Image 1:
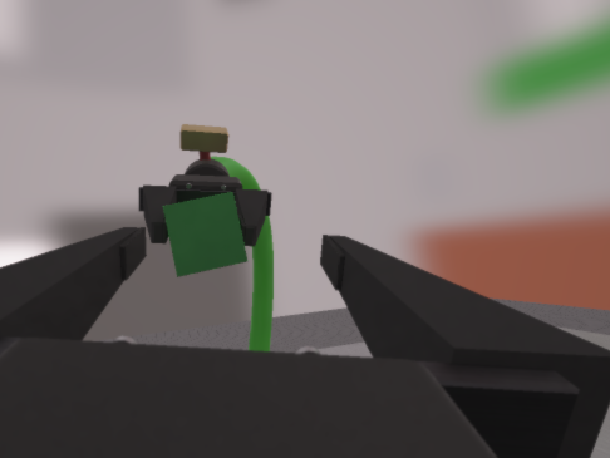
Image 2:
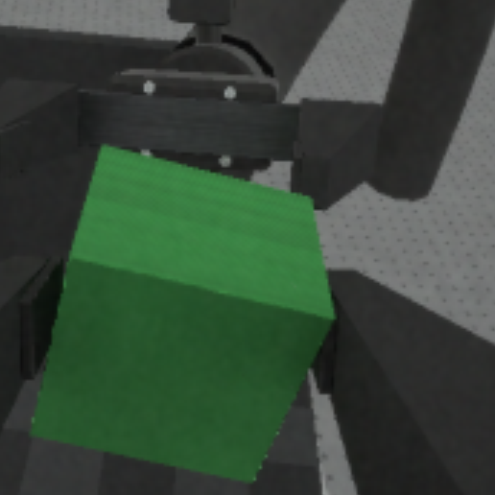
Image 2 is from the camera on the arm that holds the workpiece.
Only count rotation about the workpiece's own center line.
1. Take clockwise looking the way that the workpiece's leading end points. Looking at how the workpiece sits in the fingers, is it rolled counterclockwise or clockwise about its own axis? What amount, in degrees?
14° clockwise
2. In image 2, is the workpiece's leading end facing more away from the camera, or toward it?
Away
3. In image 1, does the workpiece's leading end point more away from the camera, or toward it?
Toward
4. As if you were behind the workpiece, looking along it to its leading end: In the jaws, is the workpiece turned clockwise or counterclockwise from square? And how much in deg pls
14° clockwise
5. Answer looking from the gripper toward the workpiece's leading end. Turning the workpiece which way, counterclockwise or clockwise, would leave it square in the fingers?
Counterclockwise
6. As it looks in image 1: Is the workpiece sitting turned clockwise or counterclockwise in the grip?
Counterclockwise
